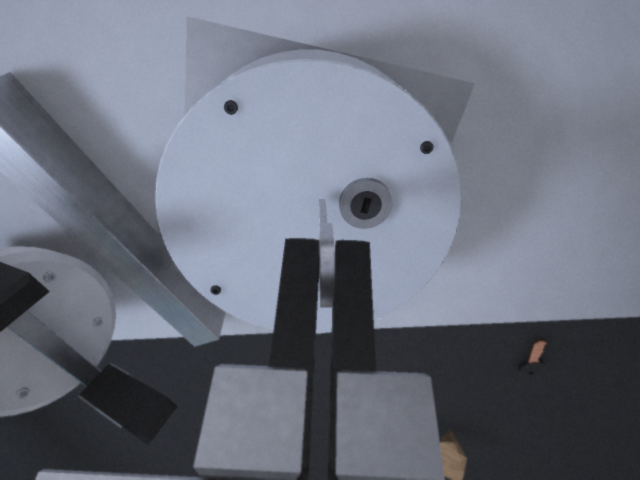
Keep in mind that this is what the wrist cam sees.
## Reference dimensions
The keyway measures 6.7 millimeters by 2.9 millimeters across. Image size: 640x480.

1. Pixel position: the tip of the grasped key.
(322, 201)
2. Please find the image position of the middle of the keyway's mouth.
(366, 205)
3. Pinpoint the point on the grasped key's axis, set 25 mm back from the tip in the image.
(324, 232)
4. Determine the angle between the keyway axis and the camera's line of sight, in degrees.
27
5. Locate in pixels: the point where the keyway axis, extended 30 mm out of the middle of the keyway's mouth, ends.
(378, 247)
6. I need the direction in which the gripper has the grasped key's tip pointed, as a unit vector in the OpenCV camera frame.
[-0.02, -0.50, 0.87]
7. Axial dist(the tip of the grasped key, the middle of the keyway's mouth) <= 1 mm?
yes
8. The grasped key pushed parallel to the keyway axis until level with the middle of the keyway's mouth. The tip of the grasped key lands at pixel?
(322, 201)
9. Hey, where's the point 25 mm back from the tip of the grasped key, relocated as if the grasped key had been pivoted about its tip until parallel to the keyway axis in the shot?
(324, 234)
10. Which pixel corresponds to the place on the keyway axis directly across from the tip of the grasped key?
(366, 205)
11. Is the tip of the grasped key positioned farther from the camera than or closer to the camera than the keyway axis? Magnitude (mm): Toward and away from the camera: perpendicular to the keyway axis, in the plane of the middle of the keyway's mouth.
5.5 mm closer
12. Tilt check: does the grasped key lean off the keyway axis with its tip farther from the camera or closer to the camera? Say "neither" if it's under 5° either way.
neither
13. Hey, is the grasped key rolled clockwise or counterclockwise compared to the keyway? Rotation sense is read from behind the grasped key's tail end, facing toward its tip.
counterclockwise
